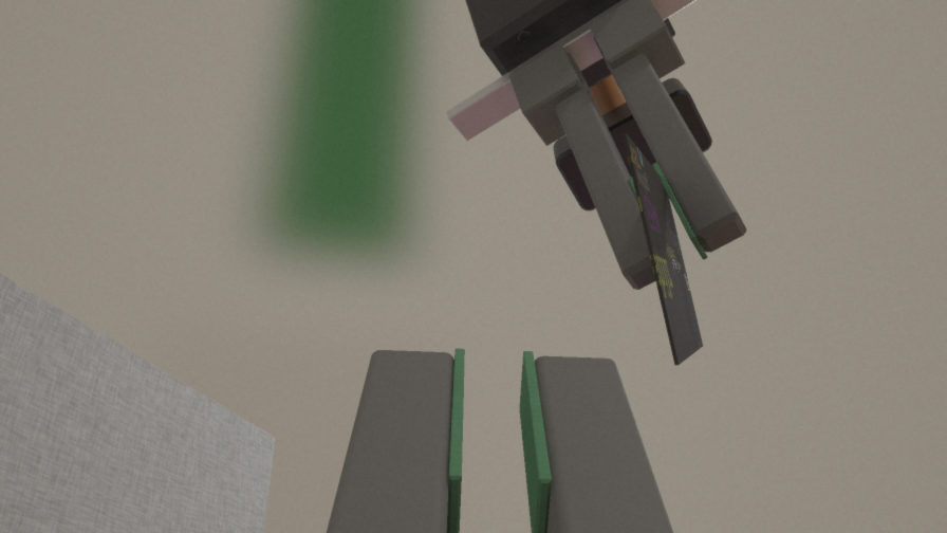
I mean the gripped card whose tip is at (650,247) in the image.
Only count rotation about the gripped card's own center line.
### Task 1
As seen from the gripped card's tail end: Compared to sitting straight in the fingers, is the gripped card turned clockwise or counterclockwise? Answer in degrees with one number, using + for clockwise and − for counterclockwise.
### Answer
-15.4

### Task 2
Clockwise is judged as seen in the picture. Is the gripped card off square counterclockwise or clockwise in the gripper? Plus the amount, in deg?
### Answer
clockwise, 15.4°

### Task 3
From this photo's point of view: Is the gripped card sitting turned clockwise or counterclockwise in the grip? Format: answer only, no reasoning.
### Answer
clockwise
